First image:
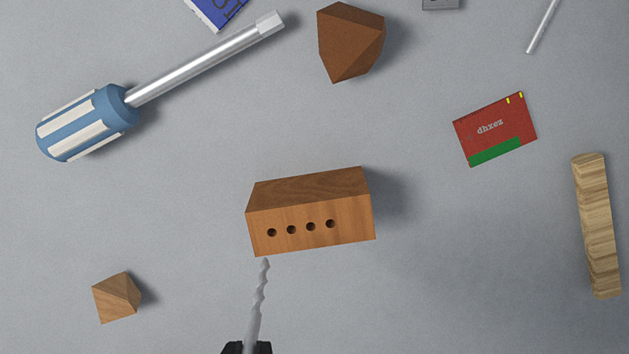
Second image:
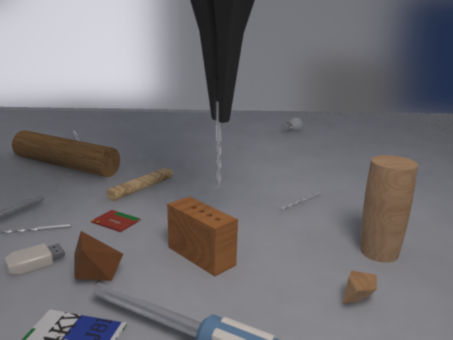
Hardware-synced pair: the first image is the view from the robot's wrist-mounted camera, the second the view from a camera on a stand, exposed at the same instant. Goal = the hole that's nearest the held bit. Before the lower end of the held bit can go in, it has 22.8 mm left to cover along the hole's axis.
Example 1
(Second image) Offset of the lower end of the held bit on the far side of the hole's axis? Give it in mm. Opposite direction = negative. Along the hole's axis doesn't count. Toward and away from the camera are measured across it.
0.0
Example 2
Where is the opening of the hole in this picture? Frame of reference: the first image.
(271, 232)
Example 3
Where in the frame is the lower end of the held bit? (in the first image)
(266, 261)
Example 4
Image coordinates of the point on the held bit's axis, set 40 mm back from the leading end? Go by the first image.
(251, 335)
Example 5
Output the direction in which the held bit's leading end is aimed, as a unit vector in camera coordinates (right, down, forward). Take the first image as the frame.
[0.00, -0.34, 0.94]
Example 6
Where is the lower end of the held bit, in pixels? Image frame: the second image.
(218, 187)
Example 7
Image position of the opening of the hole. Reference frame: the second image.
(217, 219)
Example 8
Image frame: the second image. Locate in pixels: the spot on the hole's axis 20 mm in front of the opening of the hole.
(218, 191)
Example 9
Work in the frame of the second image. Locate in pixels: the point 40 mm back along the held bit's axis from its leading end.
(219, 127)
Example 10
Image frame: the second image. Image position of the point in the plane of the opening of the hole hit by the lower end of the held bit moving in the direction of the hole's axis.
(217, 219)
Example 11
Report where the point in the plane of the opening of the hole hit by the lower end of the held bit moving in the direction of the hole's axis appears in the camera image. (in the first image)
(271, 232)
